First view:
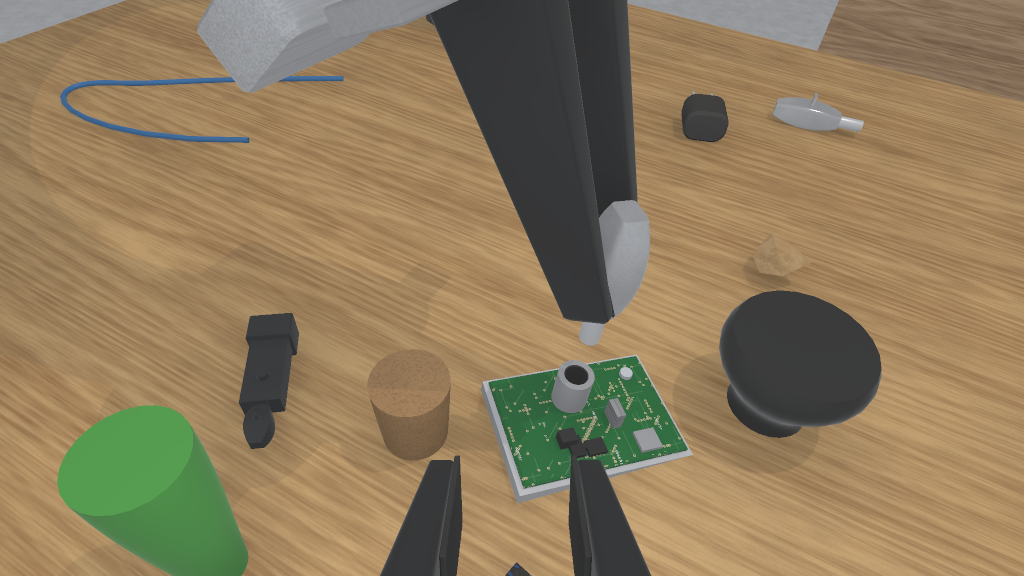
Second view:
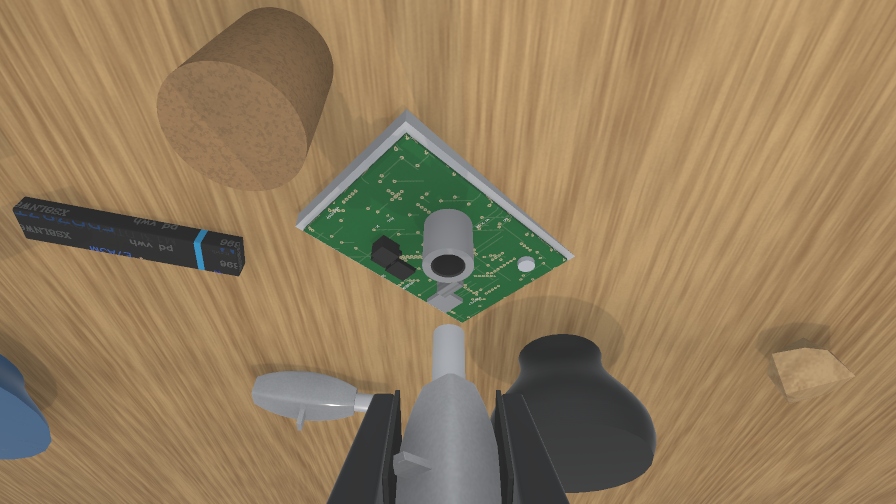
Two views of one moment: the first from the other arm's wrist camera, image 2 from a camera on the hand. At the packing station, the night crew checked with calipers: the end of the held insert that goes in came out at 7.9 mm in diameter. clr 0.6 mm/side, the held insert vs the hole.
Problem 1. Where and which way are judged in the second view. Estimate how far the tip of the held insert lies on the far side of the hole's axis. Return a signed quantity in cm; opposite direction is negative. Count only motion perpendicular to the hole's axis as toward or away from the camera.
0.0
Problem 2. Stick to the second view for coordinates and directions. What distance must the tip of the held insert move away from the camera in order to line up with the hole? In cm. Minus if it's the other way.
0.0
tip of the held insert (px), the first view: (588, 337)
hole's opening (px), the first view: (576, 374)
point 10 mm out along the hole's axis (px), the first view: (581, 359)
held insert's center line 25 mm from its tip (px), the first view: (604, 290)
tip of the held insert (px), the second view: (448, 332)
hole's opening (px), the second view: (448, 266)
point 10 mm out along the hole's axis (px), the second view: (448, 293)
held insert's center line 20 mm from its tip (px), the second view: (448, 406)
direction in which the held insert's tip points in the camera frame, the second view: [0.00, -0.73, 0.69]
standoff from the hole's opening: 2.2 cm
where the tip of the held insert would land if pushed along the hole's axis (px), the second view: (448, 266)
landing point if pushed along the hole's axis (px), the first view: (576, 374)
